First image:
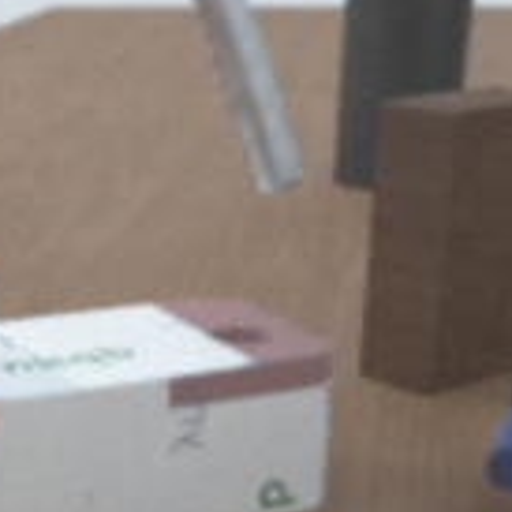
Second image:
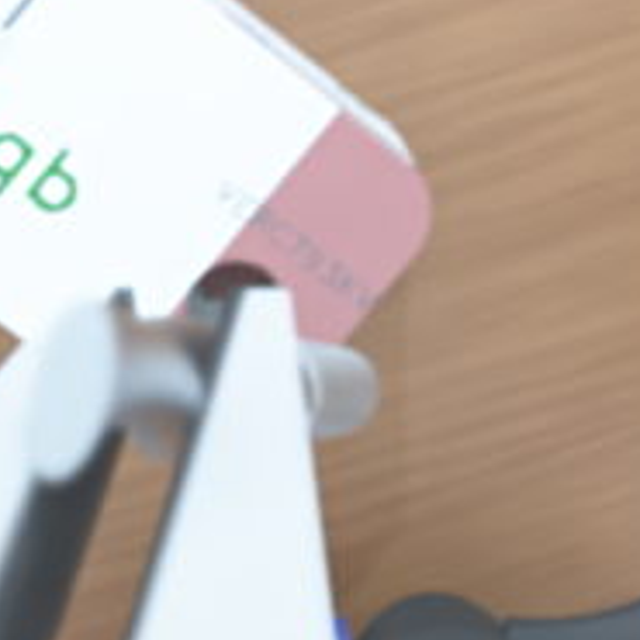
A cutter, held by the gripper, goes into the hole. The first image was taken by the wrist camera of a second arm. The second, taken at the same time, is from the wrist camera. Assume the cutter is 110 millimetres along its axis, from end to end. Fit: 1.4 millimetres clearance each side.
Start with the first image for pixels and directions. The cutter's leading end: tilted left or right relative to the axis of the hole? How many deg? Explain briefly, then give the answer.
Leading end at (279, 185)
30 mm back along its center line: (229, 28)
If it were straight, that would be at (288, 16)
The difference has a component of 57.9 px left
At about 5.57 px/mm, that's 57.9 / 5.57 = 10.4 mm
Its tail end leans asin(10.4 / 30) = 20° that way, so its leading end points right
Final answer: right, 20 degrees
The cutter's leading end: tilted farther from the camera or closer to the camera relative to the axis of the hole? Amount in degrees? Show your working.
If it were straight, the cutter would be seen about 80° from end-on
It's seen about 76° from end-on
Its tail end leans 80 - 76 = 4° closer to the camera, so its leading end points farther from the camera
Final answer: farther, 4 degrees
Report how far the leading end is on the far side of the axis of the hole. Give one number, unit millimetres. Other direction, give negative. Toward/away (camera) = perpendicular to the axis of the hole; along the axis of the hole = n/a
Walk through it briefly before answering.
The first image: leading end at (279, 185), hole at (240, 334)
The second image: leading end at (337, 391), hole at (235, 310)
Let g be the gap along the axis, d the offset away from the first image's camera, and s the offset to the right in the first image
s ≈ 6.2 mm
In the first image it looks 28.0 mm out along the axis: 0.96 g + 0.27 d = 28.0
In the second image it looks 10.8 mm across the axis (right is positive): 0.94 d + 0.33 s = 10.8
Solving: g = 26.5 mm, d = 9.3 mm
Final answer: 9.3
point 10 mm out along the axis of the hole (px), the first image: (242, 283)
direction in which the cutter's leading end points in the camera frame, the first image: [0.36, 0.83, 0.42]
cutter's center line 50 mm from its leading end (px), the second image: (261, 390)
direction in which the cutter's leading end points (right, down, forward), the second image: [0.00, 0.16, 0.99]
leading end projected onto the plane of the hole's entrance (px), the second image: (323, 327)
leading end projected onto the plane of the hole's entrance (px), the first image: (272, 322)
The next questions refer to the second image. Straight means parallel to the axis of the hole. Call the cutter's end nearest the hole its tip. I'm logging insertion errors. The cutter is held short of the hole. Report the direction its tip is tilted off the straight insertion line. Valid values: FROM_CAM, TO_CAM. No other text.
FROM_CAM
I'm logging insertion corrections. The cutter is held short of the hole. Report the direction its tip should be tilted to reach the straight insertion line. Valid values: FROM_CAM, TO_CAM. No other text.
TO_CAM
